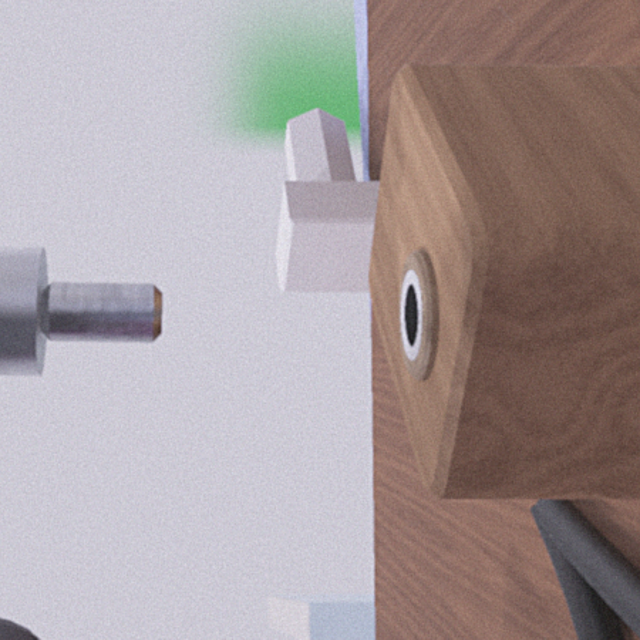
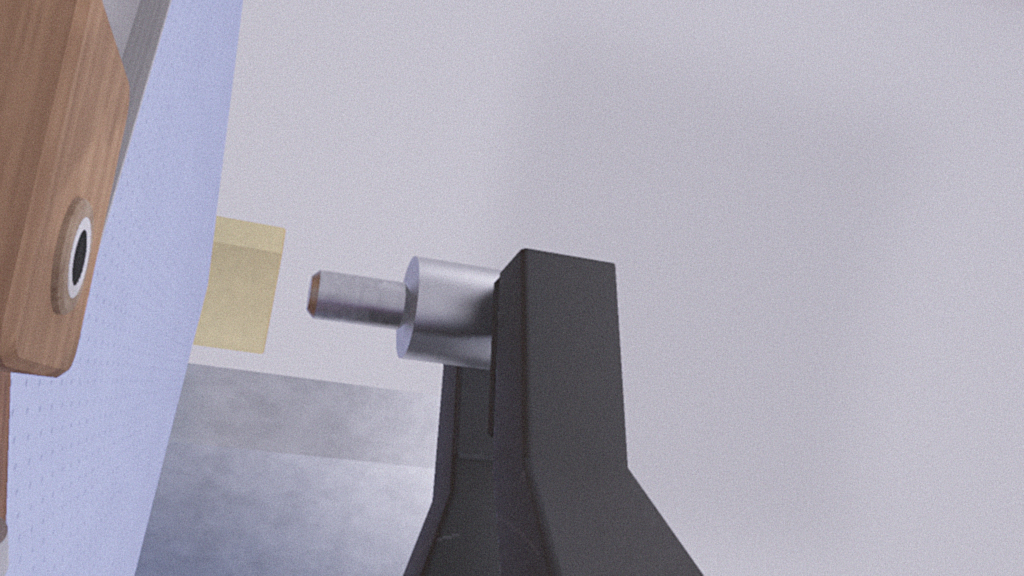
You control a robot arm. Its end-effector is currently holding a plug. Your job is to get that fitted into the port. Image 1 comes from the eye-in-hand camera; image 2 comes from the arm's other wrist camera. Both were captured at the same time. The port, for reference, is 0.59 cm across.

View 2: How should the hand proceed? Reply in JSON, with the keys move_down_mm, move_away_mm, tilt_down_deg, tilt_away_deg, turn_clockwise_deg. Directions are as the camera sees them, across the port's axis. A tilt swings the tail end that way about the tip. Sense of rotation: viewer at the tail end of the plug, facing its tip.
{"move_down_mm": 0.1, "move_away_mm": 0.0, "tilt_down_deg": 1, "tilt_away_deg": 0, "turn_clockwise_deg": 0}
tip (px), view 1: (162, 313)
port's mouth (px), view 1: (411, 315)
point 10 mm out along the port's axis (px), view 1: (303, 314)
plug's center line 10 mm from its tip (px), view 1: (53, 311)
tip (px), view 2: (308, 293)
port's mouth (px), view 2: (79, 257)
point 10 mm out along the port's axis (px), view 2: (183, 274)
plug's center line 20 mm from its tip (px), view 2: (482, 317)
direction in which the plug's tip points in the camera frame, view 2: [-0.94, -0.15, -0.29]
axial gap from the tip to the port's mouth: 23 mm
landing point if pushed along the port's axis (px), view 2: (79, 256)
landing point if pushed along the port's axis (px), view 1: (411, 314)
